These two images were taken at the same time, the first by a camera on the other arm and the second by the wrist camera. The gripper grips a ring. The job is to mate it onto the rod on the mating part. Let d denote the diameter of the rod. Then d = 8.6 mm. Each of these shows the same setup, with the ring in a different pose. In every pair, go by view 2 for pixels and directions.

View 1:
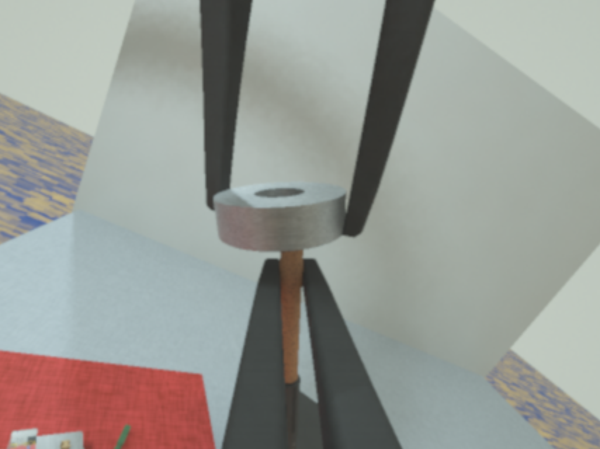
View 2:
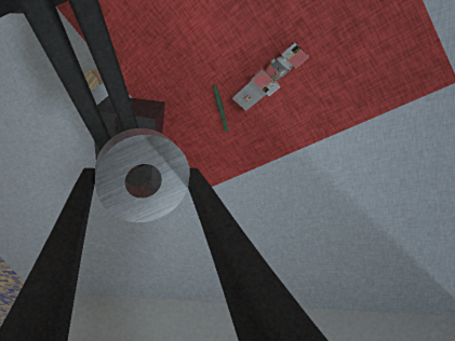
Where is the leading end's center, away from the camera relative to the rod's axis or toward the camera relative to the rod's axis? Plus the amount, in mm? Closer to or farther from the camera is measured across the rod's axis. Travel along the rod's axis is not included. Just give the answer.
Away, 2.7 mm
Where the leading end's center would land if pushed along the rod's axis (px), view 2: x=138, y=169

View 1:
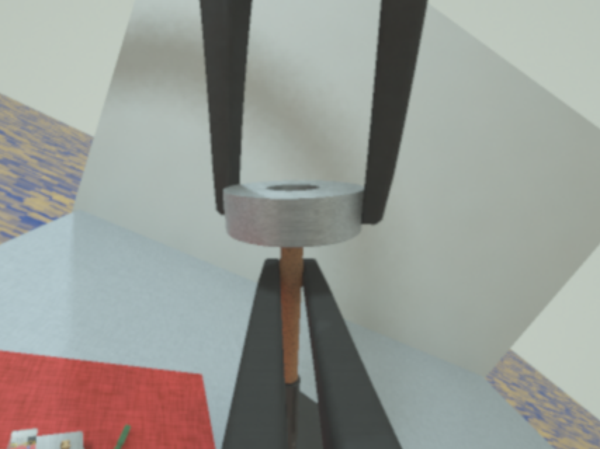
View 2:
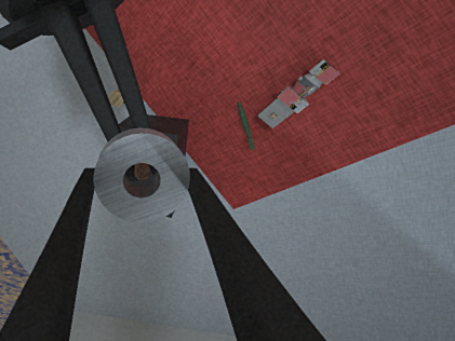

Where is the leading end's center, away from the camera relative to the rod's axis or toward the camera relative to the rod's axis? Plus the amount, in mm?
Toward, 2.7 mm
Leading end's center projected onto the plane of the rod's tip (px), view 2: x=140, y=168

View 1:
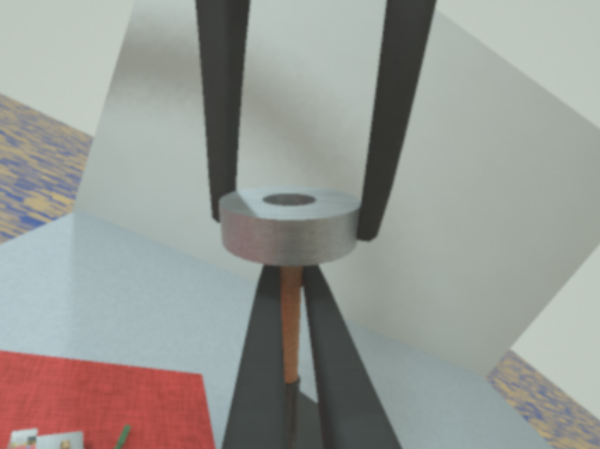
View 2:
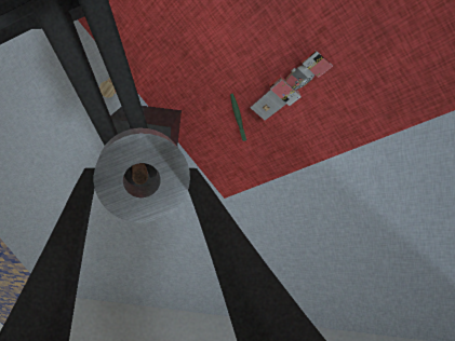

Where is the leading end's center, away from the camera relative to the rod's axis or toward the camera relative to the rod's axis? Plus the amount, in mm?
Toward, 4.4 mm
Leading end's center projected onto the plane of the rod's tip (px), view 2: x=140, y=170

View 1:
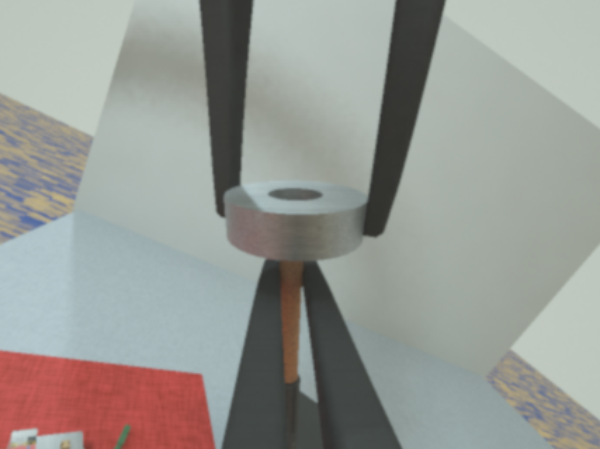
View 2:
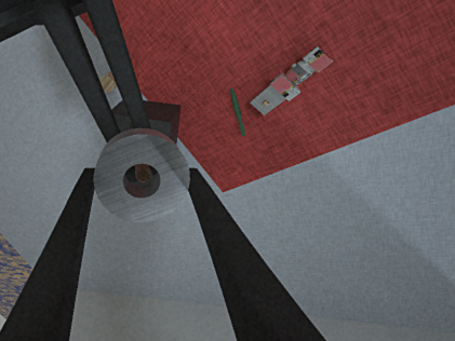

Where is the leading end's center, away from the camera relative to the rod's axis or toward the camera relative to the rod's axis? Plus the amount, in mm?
Toward, 4.4 mm
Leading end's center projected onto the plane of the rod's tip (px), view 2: x=139, y=168
